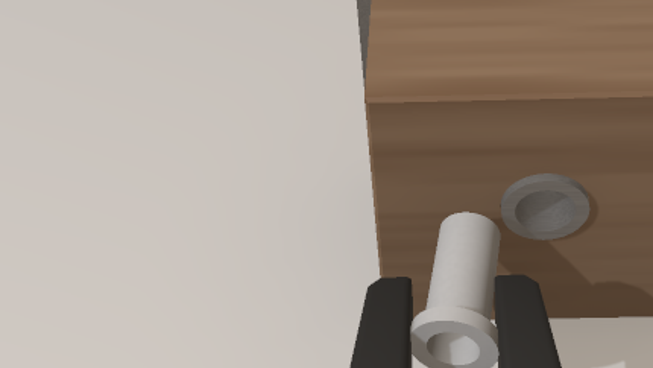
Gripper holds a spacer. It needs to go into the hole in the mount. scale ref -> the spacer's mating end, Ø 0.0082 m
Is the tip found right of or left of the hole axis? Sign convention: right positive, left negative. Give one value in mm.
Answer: -10
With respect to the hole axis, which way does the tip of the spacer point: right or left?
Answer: Right
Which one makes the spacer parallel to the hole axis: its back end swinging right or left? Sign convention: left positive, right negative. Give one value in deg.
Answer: -9
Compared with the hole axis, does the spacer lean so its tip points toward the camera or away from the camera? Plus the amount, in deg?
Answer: Away, 1 degree
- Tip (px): (470, 232)
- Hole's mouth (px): (545, 211)
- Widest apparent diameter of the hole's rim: 61 px
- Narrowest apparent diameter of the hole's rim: 41 px
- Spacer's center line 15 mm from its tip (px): (455, 330)
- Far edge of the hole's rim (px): (546, 231)
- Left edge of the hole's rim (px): (514, 213)
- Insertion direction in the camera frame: [0.00, -0.57, 0.82]
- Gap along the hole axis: 3 mm
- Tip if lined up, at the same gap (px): (547, 231)
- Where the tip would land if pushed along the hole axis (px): (469, 212)
